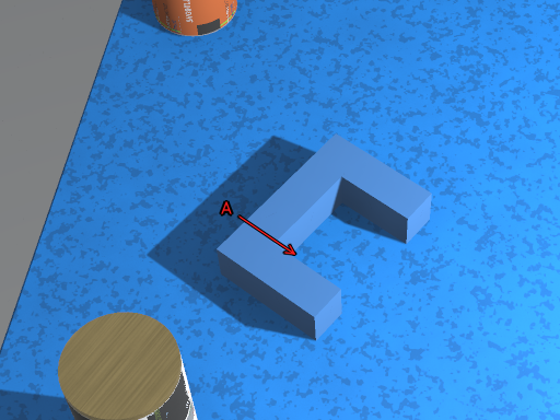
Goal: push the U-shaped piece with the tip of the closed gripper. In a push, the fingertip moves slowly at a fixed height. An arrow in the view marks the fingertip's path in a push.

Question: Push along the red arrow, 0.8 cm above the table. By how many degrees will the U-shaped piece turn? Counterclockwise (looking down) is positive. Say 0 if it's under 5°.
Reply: 20

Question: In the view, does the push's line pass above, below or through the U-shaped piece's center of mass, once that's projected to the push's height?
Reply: Below it

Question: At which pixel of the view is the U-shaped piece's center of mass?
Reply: (316, 227)

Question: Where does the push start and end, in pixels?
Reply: From (239, 216) to (294, 253)
